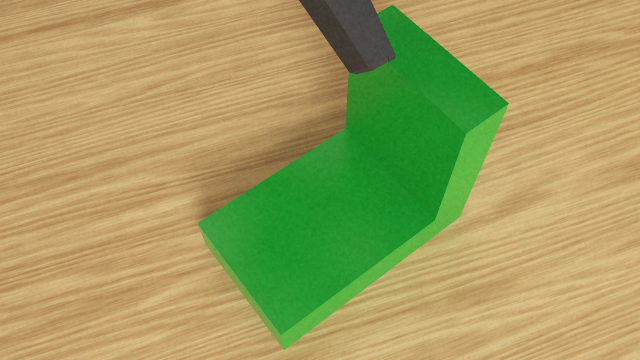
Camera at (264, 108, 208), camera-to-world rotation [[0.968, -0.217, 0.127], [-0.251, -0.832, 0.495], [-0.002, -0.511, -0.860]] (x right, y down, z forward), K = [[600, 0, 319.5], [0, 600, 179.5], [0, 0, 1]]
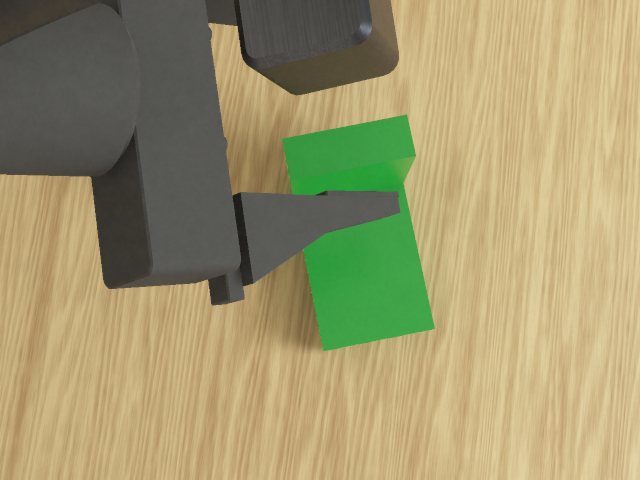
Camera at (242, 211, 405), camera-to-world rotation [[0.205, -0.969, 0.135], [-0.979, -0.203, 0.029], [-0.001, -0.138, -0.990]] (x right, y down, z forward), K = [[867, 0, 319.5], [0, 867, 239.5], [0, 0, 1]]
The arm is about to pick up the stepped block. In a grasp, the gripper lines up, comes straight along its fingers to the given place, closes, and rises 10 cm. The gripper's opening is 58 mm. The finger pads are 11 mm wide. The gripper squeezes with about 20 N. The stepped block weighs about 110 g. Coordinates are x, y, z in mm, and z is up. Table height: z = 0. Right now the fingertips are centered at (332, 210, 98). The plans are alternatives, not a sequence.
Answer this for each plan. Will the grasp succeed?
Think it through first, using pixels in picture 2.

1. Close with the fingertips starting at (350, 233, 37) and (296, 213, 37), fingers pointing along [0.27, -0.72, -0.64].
Open fingertips: (322, 104) and (342, 233)
Their height above the table: 37 mm
Way in: clear.
The fingers overlap it by 30 mm from their tips.
Width at the pads: 17 mm
Once gripped, the pads press on it head-on.
Weight: about 110 g
Center of mass: (354, 218)
The pads can hold that.
Answer: Yes.

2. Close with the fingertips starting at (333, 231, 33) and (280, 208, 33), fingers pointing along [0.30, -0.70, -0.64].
Open fingertips: (319, 144) and (345, 273)
Their height above the table: 33 mm
Way in: clear.
The fingers overlap it by 25 mm from their tips.
Width at the pads: 17 mm
Once gripped, the pads press on it head-on.
Weight: about 110 g
Center of mass: (354, 218)
The pads can hold that.
Answer: Yes.

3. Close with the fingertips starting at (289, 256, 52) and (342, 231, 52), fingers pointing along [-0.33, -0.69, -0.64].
Open fingertips: (239, 223) and (323, 114)
Their height above the table: 52 mm
Way in: clear.
The fingers overlap it by 9 mm from their tips.
They meet a corner or a slope.
That's too steep for friction to hold.
Answer: No.
